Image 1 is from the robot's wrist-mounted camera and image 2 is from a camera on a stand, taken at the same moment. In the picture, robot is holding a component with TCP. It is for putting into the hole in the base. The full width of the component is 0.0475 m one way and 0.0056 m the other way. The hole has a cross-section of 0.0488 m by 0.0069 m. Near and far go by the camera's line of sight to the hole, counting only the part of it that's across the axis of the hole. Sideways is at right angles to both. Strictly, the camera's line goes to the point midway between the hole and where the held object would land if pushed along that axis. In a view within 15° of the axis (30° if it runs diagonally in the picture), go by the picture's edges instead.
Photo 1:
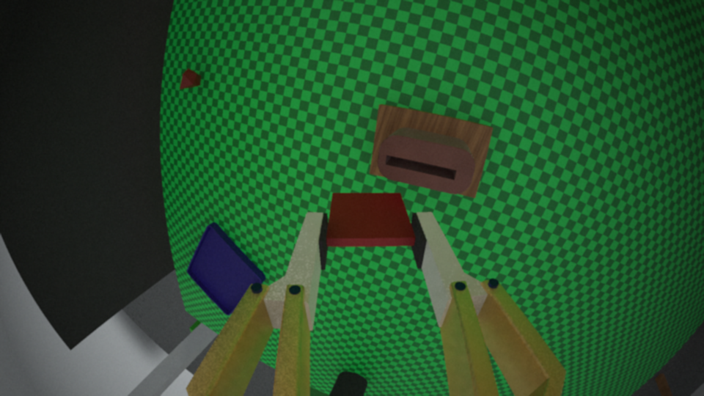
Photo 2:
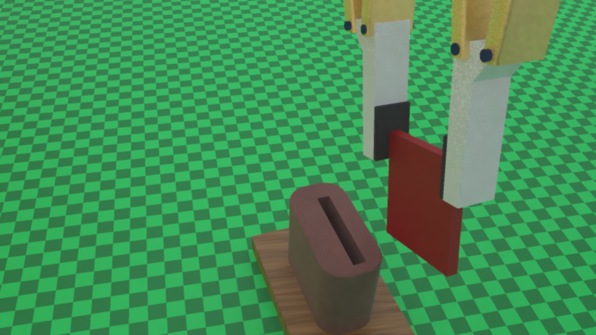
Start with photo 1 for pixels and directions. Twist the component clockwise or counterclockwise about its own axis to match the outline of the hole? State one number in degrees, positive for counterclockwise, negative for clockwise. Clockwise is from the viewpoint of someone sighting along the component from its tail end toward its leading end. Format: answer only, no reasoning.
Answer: -6
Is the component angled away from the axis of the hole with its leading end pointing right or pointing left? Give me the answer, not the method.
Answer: Left
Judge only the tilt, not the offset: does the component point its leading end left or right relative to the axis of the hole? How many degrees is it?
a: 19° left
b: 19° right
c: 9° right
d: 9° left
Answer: a
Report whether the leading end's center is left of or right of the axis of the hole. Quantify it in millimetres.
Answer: Left, 22 mm
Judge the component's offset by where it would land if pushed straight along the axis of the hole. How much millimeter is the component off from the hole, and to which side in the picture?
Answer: 22 mm to the left
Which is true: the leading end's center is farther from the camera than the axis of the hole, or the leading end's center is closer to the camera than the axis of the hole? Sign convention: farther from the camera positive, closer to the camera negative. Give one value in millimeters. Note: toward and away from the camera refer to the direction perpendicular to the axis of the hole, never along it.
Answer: 36
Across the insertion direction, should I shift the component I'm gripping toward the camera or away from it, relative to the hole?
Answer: I should shift it toward the camera.
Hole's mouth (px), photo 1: (420, 167)
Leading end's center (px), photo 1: (366, 196)
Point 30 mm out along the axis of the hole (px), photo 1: (416, 180)
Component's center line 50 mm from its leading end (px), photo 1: (370, 238)
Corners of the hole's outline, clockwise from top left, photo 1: (386, 155), (456, 170), (454, 180), (385, 164)
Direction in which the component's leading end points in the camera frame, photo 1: [0.00, -0.45, 0.89]
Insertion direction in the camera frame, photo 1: [0.32, -0.34, 0.88]
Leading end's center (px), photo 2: (419, 251)
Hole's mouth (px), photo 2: (340, 228)
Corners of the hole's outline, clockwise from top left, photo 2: (317, 198), (328, 195), (366, 261), (353, 265)
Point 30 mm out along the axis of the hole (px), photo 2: (345, 184)
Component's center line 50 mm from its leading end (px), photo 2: (425, 152)
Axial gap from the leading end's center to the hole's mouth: 8 mm
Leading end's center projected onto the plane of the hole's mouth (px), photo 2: (416, 262)
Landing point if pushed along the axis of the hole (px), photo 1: (369, 192)
